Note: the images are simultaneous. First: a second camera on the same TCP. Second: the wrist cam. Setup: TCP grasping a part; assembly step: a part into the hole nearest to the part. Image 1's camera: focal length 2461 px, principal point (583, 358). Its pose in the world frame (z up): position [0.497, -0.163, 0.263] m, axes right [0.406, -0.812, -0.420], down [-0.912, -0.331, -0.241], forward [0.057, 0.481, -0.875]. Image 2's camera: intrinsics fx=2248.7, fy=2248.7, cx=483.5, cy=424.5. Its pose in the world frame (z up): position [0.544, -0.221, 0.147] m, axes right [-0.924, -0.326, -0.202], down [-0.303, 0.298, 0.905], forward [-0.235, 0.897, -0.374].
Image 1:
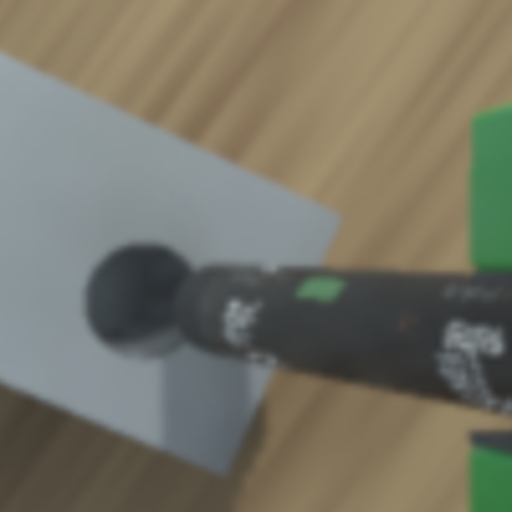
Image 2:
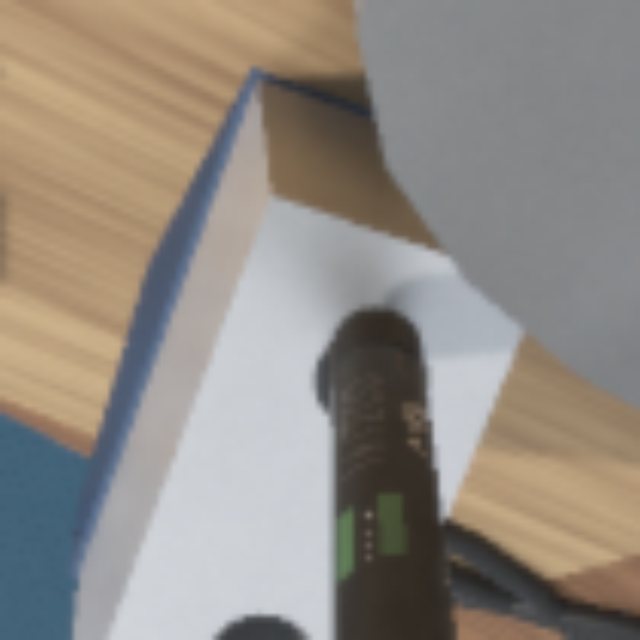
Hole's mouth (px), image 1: (144, 301)
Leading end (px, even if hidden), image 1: (217, 309)
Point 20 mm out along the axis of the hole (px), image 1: (180, 316)
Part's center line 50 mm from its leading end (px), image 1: (337, 323)
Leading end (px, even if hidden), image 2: (376, 346)
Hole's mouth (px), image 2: (372, 380)
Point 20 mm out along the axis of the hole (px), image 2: (386, 445)
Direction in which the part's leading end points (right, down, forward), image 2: [-0.07, -0.36, 0.93]
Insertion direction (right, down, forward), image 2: [-0.12, -0.36, 0.93]
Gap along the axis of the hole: 8 mm
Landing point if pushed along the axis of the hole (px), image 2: (371, 324)
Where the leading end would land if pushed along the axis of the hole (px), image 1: (203, 303)
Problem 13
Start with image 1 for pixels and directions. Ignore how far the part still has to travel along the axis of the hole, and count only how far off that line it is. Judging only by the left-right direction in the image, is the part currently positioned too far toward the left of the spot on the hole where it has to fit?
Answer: No
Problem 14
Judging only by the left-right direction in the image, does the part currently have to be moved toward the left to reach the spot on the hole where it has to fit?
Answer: Yes
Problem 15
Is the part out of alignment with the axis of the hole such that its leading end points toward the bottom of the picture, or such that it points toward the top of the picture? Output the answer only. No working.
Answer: Down
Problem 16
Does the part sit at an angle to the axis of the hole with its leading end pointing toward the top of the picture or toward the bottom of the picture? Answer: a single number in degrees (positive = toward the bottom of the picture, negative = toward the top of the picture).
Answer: 3
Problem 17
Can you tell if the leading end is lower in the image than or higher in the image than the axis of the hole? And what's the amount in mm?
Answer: 0 mm
